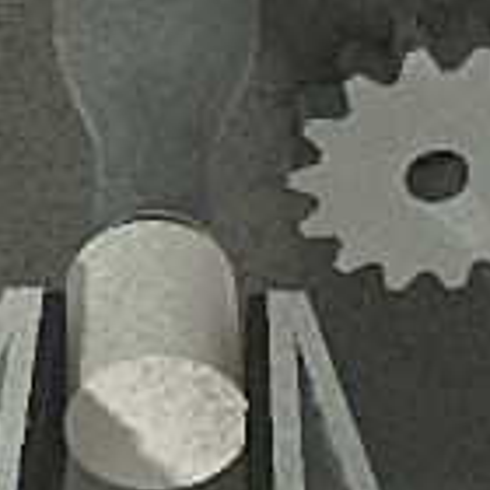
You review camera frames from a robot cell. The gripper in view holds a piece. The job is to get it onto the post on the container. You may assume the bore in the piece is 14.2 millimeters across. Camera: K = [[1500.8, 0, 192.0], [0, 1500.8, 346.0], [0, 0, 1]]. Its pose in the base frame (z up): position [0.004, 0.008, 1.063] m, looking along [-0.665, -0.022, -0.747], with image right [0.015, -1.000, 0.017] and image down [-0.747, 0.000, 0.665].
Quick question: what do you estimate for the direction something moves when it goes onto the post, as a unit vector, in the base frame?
[0.00, 0.00, -1.00]

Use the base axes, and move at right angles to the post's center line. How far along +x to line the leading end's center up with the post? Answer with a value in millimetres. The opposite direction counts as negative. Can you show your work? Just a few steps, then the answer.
Move right ≈ 0.5 mm, along [-0.01, -1.00, 0.00]
Move to the far side ≈ 1.0 mm, along [-1.00, 0.01, 0.00]
x: 0.5 × -0.01 + 1.0 × -1.0 = -1.0 mm
Final answer: -1.0

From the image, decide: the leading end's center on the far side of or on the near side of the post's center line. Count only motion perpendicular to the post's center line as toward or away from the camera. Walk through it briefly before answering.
Leading end at (150, 286), post at (155, 263)
Gap along the axis ≈ 5.1 mm
Pushed straight on, it lands at (150, 255)
Its miss has a component of 7.4 px to the near side
Scale that way ≈ 7.36 px/mm
Offset = 7.4 / 7.36 = 1.0 mm
Final answer: Near side

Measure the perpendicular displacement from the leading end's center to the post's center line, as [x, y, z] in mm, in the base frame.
[-1.0, -0.5, 0.0]

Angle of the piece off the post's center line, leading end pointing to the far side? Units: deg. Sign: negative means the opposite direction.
1
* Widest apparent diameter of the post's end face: 127 px
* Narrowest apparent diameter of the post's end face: 99 px
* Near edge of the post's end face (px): (156, 212)
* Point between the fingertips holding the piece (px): (156, 353)
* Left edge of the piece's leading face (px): (67, 287)
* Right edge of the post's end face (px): (219, 263)
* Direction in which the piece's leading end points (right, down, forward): [-0.05, -0.66, 0.75]
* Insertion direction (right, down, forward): [-0.02, -0.66, 0.75]
